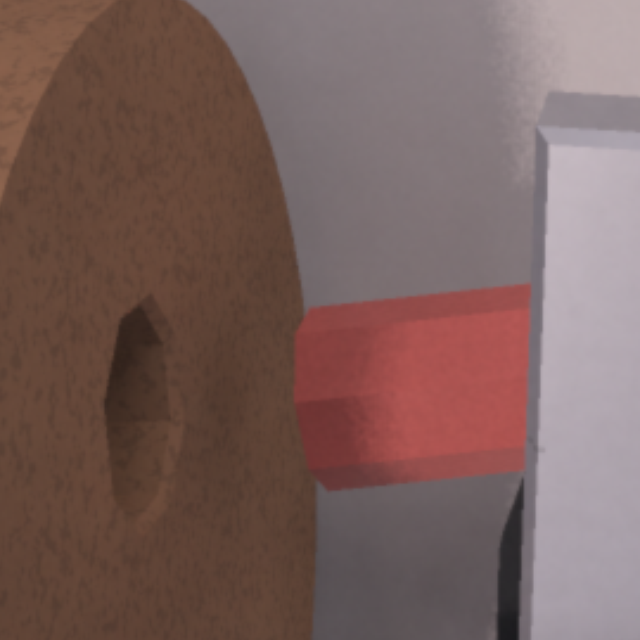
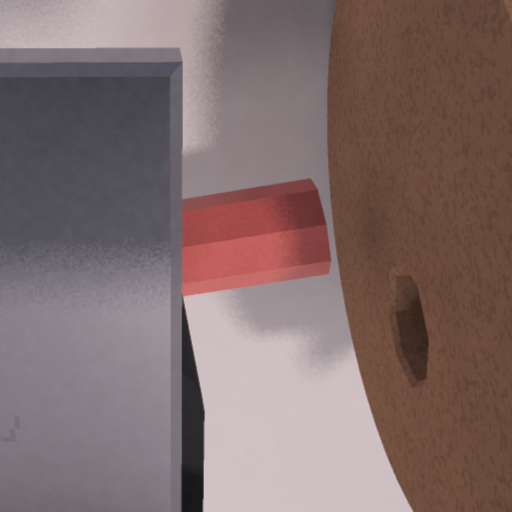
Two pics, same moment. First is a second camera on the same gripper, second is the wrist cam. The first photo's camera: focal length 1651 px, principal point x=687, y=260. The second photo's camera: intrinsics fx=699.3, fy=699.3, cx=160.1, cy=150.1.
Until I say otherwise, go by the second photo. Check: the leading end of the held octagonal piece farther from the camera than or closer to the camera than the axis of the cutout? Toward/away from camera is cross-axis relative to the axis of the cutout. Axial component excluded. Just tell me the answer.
farther
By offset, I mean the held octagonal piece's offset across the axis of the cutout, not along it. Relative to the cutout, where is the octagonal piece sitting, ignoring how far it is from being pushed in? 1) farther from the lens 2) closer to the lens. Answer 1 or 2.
1
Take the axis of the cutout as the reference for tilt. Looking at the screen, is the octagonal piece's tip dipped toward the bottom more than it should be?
No
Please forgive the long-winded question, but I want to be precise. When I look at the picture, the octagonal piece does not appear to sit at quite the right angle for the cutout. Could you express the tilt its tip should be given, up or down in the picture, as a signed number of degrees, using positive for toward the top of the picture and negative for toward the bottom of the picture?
-5°
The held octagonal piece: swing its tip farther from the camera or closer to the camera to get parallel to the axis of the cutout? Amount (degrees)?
farther, 3°
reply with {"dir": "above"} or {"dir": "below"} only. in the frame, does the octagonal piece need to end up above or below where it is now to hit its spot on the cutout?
{"dir": "below"}
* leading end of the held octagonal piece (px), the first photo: x=318, y=399
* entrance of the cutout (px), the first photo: x=146, y=413
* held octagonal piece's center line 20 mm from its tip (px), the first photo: x=502, y=379
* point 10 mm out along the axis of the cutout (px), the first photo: x=255, y=411
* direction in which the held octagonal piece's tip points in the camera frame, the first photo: [-0.99, 0.11, 0.02]
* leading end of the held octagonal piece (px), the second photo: x=319, y=225
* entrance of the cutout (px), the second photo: x=406, y=324
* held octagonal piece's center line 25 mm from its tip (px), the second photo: x=199, y=244
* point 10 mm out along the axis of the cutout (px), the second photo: x=349, y=328
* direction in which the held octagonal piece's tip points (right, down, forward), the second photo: [0.98, -0.17, -0.07]
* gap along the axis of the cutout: 9.8 mm
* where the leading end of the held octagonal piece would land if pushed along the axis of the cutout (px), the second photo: x=367, y=222
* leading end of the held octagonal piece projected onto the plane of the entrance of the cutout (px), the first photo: x=227, y=400
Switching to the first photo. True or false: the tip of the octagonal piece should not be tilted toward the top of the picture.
False
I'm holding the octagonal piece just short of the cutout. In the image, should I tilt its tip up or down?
Up
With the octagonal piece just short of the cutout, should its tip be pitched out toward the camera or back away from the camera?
Out toward the camera
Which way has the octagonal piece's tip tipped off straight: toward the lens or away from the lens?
Away from the lens, by 2°.
